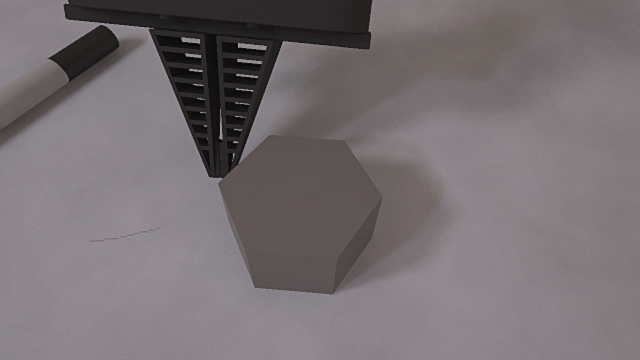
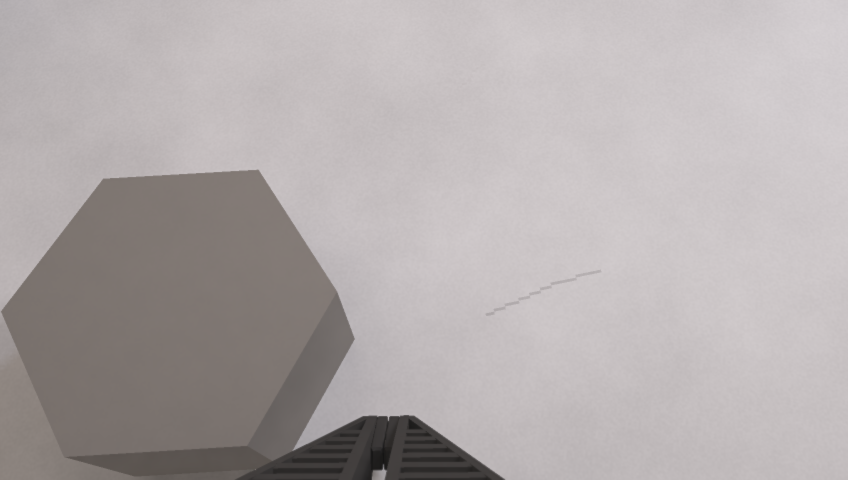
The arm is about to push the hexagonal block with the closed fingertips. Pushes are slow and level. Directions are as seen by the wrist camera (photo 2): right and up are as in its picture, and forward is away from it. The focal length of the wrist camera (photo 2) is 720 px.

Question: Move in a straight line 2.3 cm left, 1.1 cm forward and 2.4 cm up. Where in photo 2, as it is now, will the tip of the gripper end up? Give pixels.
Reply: (291, 310)

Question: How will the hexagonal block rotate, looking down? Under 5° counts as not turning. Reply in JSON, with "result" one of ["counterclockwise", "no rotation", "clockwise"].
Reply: {"result": "counterclockwise"}

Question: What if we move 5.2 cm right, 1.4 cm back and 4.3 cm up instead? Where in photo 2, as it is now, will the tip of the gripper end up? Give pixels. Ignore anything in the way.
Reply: (650, 225)
